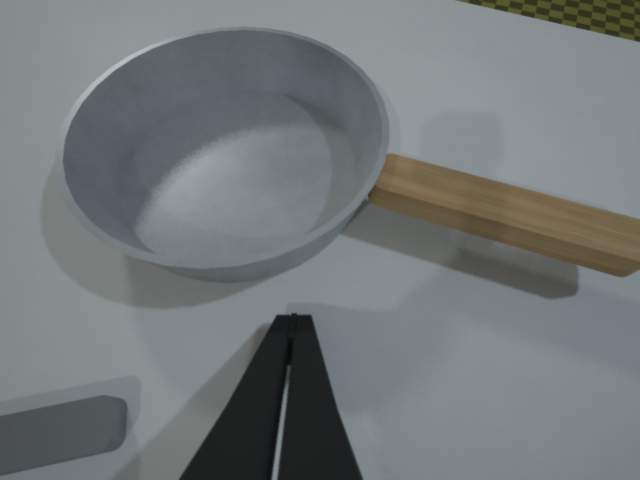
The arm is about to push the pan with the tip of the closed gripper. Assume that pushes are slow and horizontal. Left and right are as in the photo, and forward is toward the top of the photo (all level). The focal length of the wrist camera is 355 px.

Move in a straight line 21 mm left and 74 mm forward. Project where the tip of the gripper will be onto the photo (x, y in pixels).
(260, 190)

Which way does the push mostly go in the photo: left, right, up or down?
up

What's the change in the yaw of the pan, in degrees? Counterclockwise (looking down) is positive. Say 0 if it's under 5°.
0

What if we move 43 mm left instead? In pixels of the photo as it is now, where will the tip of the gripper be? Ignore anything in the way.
(197, 325)
